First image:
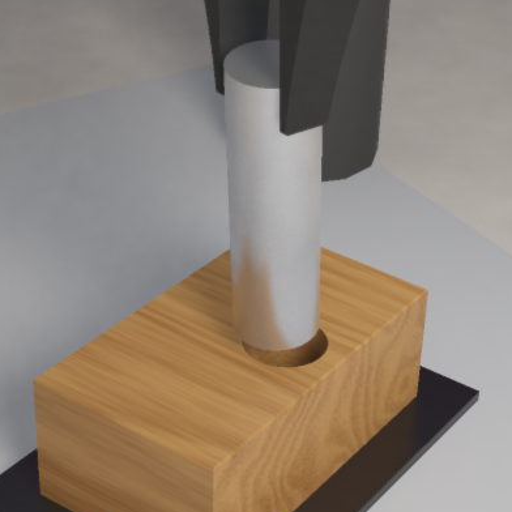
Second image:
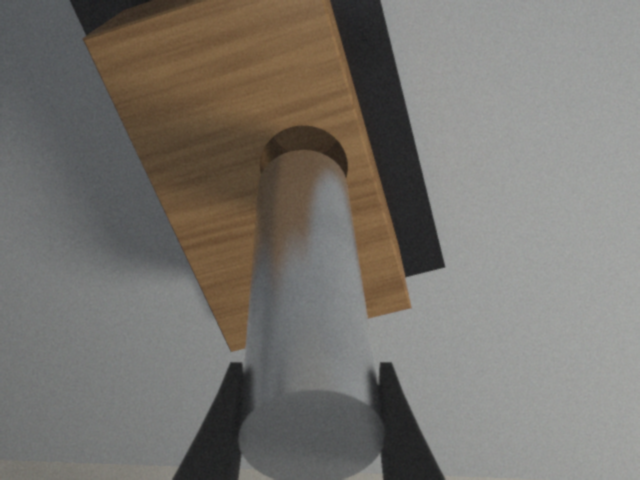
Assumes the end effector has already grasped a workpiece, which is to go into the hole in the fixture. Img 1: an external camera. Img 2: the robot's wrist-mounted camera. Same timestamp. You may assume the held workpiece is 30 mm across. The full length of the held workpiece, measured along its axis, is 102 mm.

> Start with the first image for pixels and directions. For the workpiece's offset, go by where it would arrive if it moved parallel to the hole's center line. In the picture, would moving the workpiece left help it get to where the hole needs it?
No

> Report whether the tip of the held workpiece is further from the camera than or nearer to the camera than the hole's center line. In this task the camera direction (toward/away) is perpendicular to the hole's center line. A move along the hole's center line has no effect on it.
Nearer

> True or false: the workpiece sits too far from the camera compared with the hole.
False

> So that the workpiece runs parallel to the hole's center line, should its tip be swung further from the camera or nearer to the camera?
Nearer

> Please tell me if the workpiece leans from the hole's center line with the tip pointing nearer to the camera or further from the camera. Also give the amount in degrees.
Further, 5°
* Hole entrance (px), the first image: (285, 341)
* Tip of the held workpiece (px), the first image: (276, 322)
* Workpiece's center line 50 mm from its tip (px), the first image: (274, 203)
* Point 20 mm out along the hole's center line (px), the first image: (287, 294)
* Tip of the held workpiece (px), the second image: (302, 190)
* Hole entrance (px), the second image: (303, 167)
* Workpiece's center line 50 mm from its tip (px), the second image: (306, 283)
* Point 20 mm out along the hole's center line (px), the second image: (302, 192)
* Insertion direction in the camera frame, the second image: [0.00, -0.49, 0.87]
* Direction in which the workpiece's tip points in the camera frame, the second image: [-0.04, -0.57, 0.82]
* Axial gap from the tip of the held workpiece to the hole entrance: 9.7 mm
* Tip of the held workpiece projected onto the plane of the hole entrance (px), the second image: (303, 178)
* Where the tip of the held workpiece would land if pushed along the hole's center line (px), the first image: (275, 345)

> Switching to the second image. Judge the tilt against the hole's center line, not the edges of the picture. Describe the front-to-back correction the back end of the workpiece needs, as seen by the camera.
Leaning toward the camera

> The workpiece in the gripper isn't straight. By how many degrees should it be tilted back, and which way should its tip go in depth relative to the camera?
5°, tip away from the camera
